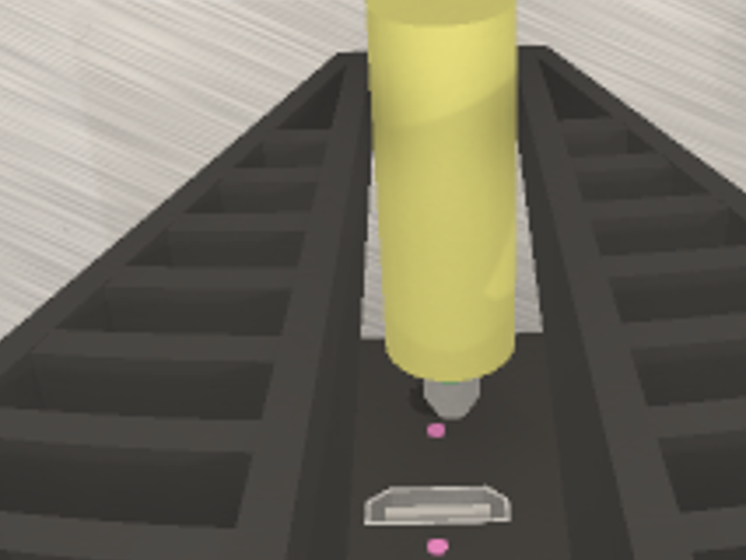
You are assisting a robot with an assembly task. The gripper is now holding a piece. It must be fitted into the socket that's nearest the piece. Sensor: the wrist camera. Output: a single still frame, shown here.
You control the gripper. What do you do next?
Move the piece 1.8 mm to the left and 3.4 mm away from the viewer. Then slide it straight in.

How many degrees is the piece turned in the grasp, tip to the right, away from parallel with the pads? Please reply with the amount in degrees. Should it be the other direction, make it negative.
0

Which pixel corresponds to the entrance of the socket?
(436, 396)

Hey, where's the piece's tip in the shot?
(452, 408)

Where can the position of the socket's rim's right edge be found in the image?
(463, 395)

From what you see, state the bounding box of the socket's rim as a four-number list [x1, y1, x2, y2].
[408, 379, 463, 414]

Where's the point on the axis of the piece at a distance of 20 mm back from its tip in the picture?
(448, 270)

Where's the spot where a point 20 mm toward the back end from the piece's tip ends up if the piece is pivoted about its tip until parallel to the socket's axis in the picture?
(447, 270)
